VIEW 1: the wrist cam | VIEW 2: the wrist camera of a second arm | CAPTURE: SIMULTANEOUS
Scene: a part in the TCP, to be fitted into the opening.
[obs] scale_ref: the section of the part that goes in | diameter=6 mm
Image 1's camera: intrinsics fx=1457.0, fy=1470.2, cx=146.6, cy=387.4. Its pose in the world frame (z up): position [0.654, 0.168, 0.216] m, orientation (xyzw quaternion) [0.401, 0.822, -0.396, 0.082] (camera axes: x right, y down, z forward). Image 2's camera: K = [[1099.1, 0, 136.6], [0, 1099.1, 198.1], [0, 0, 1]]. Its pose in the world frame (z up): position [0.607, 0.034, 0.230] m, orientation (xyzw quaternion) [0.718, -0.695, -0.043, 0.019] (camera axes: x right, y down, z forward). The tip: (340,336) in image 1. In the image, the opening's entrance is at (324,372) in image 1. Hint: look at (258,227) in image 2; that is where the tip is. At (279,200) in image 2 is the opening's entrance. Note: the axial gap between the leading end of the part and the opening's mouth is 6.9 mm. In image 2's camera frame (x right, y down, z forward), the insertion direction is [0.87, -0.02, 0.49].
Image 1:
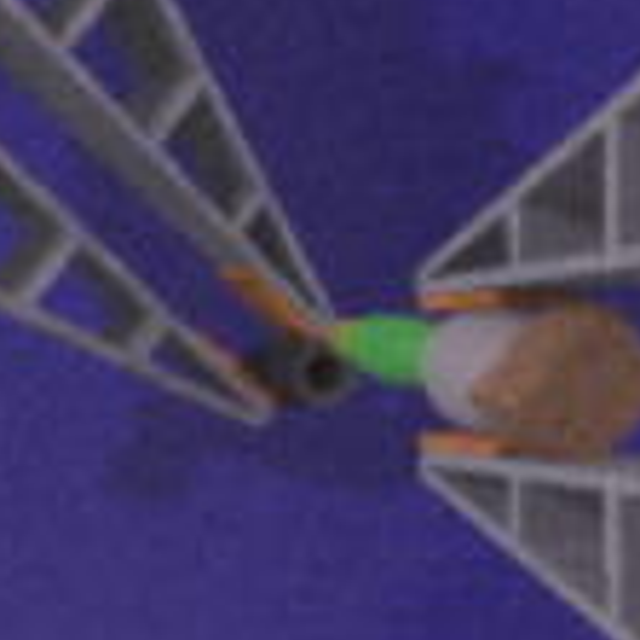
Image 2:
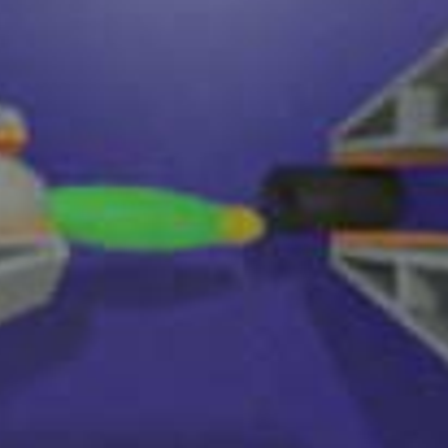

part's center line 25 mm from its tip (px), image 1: (413,352)
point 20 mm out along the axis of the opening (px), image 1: (378,371)
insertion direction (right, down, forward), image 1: [-0.28, -0.01, 0.96]
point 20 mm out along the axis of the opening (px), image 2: (176,202)
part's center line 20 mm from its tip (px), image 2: (146,219)
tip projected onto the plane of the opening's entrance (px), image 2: (293,225)
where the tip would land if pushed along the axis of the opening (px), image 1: (323,337)

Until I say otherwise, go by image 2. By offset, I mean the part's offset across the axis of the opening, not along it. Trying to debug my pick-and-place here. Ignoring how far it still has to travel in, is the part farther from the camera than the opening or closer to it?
Closer

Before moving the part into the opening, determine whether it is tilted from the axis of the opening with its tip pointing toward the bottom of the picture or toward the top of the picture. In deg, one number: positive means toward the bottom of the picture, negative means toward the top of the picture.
+5.4

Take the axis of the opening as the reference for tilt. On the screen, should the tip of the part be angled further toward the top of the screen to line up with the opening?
Yes

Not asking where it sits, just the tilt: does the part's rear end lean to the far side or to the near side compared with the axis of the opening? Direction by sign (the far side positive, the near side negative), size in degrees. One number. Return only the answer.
+3.9

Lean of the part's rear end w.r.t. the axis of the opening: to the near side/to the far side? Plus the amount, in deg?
3.9° to the far side
